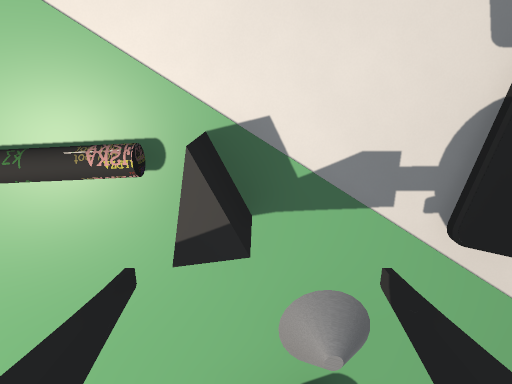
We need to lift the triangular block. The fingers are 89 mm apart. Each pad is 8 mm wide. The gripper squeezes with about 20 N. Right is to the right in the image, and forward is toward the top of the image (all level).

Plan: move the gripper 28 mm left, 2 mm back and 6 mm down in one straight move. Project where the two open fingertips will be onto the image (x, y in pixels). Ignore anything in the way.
(71, 269) and (302, 270)

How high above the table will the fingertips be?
47 mm

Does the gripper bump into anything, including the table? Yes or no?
No

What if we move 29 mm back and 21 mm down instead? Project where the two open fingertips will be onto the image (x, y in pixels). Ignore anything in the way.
(160, 305) and (356, 306)

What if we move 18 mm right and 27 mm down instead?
(197, 242) and (398, 242)

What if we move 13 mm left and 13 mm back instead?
(106, 305) and (343, 306)

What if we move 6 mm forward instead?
(133, 260) and (383, 260)

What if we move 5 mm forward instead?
(134, 262) and (382, 262)
